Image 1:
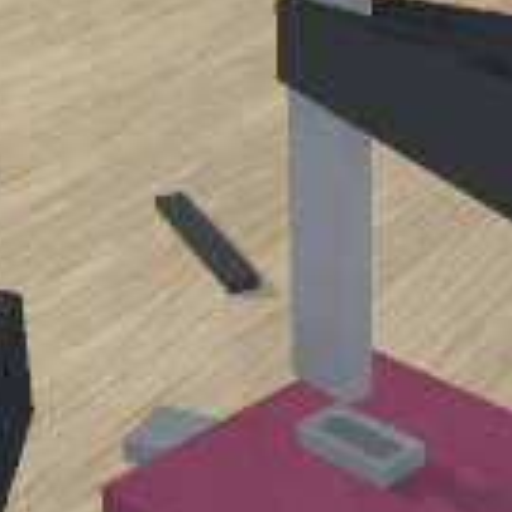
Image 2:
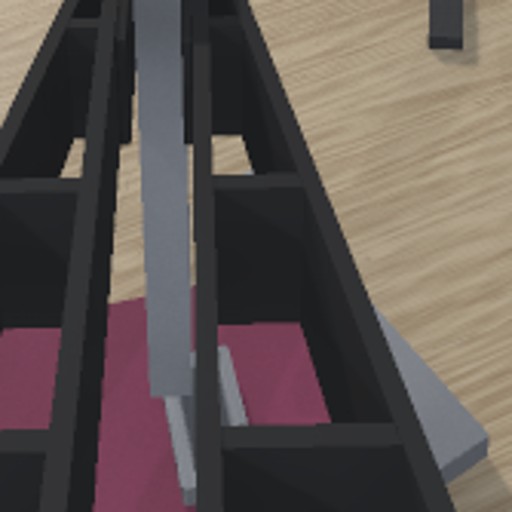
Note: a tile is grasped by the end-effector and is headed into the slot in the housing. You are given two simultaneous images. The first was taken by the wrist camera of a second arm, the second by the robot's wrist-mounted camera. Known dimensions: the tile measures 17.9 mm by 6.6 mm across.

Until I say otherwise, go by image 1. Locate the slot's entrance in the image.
[360, 434]
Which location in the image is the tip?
[331, 384]
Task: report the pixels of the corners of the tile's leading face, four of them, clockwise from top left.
[291, 372], [318, 364], [372, 396], [345, 405]
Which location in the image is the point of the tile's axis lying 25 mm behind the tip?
[330, 266]
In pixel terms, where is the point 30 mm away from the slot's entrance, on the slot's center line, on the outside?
[359, 301]
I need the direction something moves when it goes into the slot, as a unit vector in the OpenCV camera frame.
[0.01, 0.93, 0.36]
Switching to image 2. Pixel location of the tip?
[171, 350]
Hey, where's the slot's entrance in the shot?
[206, 413]
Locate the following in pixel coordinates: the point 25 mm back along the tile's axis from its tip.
[167, 231]
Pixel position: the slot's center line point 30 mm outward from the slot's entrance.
[193, 285]
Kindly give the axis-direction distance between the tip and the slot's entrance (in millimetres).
12
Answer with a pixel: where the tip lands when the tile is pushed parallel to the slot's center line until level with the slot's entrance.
[177, 399]
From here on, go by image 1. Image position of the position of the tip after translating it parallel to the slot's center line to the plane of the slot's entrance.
[332, 436]
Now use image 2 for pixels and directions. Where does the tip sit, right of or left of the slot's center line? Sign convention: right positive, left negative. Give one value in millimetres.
-5
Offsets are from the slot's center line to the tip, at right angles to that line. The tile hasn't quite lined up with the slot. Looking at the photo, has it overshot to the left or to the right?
It has overshot to the left.
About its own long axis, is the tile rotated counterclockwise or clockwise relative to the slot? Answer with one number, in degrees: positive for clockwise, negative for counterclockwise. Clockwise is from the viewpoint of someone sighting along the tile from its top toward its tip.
11
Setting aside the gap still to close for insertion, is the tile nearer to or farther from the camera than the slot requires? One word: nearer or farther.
farther
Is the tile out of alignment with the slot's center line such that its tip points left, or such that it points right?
Left
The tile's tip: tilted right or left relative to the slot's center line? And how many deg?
3° left
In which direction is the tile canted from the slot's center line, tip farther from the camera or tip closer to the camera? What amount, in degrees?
4° closer
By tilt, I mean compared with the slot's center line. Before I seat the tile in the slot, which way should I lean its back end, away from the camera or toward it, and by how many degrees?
Toward the camera, by 4 degrees.
